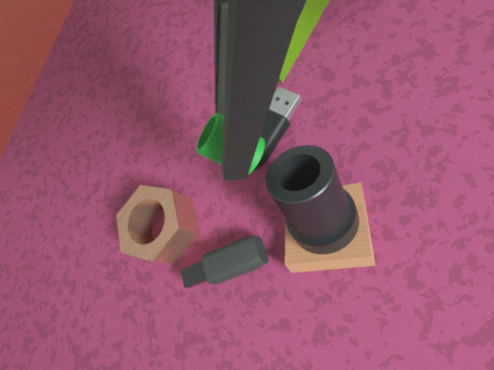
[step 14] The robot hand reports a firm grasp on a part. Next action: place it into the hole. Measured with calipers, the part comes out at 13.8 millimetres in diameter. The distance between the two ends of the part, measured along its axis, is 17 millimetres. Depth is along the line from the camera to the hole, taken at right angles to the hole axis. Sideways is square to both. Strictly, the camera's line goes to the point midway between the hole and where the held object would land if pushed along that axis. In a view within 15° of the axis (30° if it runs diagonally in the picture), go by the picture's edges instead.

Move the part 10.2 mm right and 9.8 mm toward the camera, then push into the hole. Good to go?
Not yet. Tilt the part's tail end 28° right and 18° toward the camera, pivoting on its leading end. Then make that move, and slide it straight in.
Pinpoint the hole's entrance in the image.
(298, 172)
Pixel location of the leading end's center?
(252, 156)
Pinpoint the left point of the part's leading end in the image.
(240, 173)
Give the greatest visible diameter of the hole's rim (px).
45 px
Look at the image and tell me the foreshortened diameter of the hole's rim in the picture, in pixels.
34 px
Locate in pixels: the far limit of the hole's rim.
(289, 158)
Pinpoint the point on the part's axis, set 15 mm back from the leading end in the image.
(211, 135)
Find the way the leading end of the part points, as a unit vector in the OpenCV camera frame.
[0.82, 0.41, 0.39]
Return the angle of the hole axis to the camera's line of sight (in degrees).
40°
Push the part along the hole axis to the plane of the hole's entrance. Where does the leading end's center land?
(259, 168)
